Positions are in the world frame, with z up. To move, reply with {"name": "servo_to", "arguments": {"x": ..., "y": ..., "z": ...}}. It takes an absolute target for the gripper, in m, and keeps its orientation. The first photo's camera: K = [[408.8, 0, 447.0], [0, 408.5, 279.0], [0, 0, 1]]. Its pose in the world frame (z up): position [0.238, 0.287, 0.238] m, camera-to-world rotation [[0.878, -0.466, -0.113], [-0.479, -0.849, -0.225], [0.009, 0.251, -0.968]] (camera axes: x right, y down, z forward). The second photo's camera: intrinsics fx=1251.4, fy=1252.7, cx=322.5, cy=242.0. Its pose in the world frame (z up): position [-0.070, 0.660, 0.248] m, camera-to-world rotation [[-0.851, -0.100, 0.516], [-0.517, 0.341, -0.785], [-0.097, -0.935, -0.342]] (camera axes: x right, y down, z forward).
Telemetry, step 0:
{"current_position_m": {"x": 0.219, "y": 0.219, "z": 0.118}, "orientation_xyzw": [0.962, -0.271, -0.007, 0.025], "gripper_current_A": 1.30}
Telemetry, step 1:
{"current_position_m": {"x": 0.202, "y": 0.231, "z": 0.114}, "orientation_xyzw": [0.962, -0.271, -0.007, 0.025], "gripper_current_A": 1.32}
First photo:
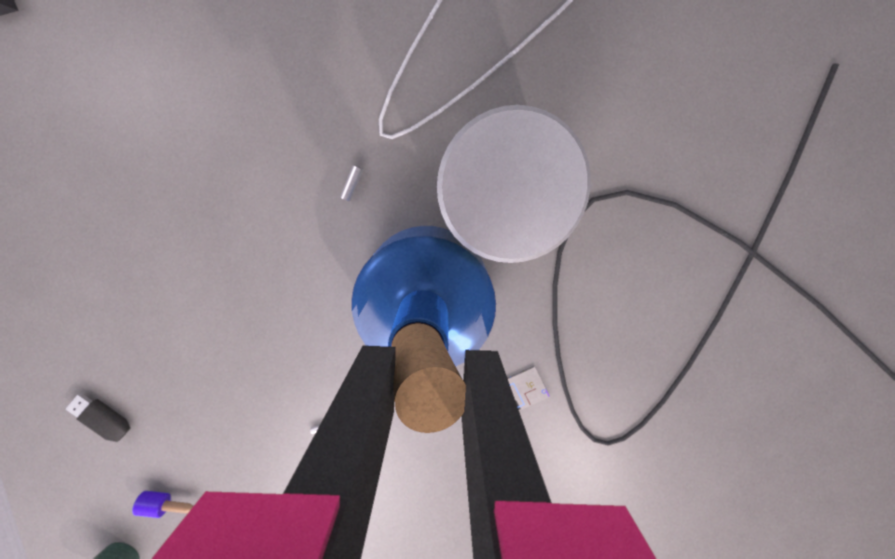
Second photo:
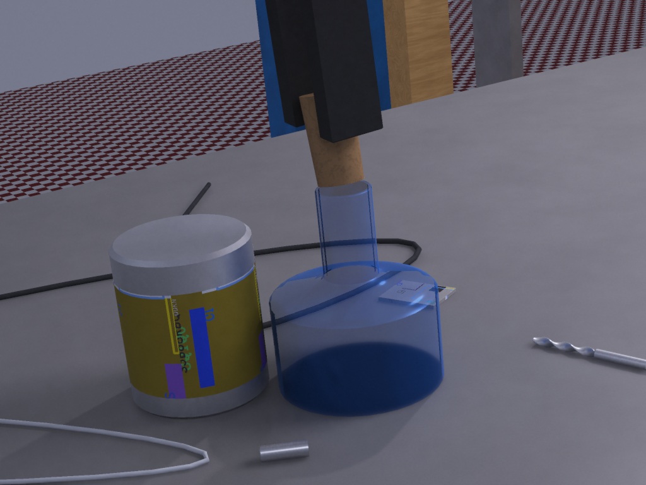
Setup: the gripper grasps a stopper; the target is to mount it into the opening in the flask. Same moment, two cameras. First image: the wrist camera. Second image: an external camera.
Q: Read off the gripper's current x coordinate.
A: 0.202
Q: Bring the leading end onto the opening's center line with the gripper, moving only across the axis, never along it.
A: {"name": "servo_to", "arguments": {"x": 0.202, "y": 0.230, "z": 0.114}}
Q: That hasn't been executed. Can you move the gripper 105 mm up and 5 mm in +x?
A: {"name": "servo_to", "arguments": {"x": 0.207, "y": 0.231, "z": 0.219}}
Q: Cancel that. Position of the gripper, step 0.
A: {"x": 0.219, "y": 0.219, "z": 0.118}
